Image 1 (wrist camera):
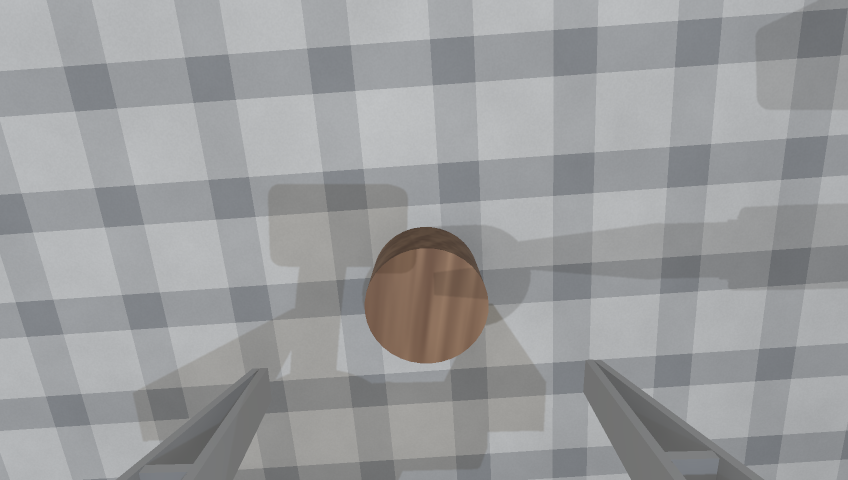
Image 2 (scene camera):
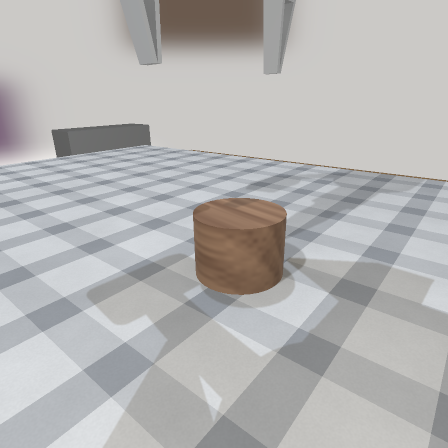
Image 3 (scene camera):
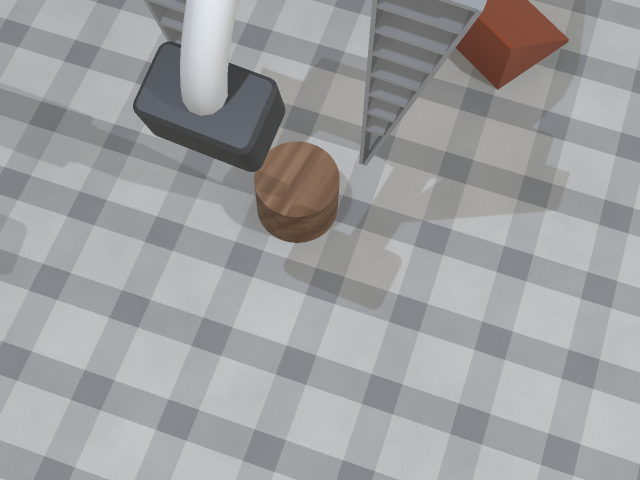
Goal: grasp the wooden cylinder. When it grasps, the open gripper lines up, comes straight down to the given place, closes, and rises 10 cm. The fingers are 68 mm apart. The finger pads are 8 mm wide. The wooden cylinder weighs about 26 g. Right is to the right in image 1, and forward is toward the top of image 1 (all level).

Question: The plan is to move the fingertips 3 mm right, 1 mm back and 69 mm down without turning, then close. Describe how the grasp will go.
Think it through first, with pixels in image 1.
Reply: Open fingertips: (339, 279) and (528, 275)
Their height above the table: 21 mm
Way in: clear.
The fingers overlap it by 10 mm from their tips.
Width at the pads: 41 mm
Once gripped, the pads press on it about 10° from head-on.
Weight: about 26 g
Center of mass: (426, 291), 7 mm horizontally from the middle of where it's gripped
The pads can hold that.
Answer: It's held firmly, and lifts cleanly.
